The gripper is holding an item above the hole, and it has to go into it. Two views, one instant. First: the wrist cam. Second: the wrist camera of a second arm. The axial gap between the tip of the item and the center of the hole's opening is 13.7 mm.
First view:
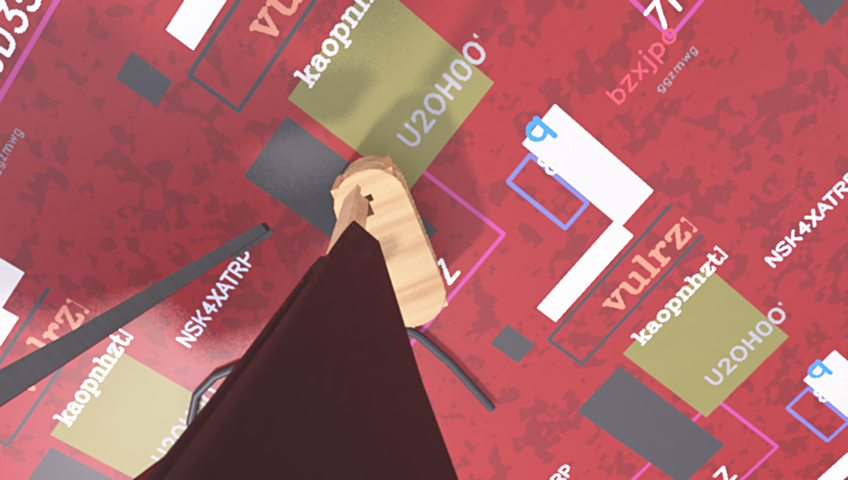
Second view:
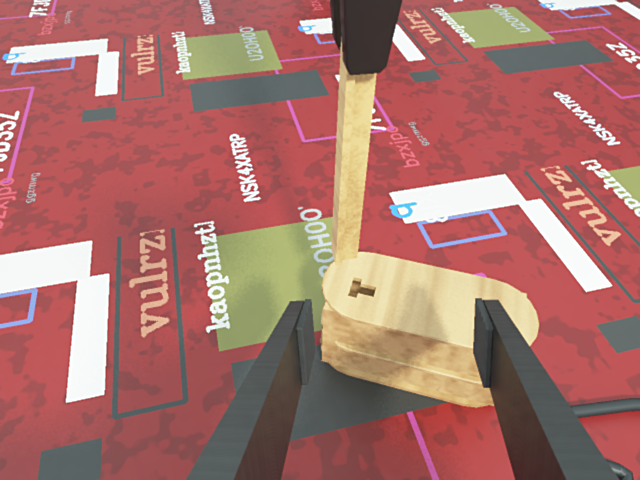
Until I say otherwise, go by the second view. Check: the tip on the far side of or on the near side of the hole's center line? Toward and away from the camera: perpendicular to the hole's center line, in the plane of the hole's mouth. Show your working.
The second view: tip at (344, 255), hole at (362, 289)
The first view: tip at (358, 197), hole at (365, 206)
Let g be the gap along the axis, d the offset away from the second view's camera, and s the offset to the right in the second view
s ≈ -6.8 mm
In the second view it looks 9.6 mm out along the axis: 0.62 g + 0.78 d + 0.03 s = 9.6
In the first view it looks -3.0 mm out along the axis: 0.23 g - 0.62 d + 0.75 s = -3.0
Solving: g = 13.7 mm, d = 1.7 mm
So: far side

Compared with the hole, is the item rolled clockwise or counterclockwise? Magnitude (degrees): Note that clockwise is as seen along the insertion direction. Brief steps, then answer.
Across its tip, its midline runs from (333, 257) to (356, 254)
Matched to the hole, that would run from (333, 253) to (356, 258)
So it's rolled about 26° counterclockwise
So: counterclockwise, 26°
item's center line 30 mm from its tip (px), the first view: (354, 218)
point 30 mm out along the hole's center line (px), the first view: (362, 227)
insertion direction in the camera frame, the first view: [-0.07, -0.29, 0.95]
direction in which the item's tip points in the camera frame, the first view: [-0.07, -0.29, 0.95]
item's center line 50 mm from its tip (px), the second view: (355, 117)
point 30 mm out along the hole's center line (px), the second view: (370, 224)
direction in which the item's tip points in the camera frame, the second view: [-0.02, 0.69, 0.73]
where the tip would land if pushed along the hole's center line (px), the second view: (342, 283)
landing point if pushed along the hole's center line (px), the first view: (359, 190)

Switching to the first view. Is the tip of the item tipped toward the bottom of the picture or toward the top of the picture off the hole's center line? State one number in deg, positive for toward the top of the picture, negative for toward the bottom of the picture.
0
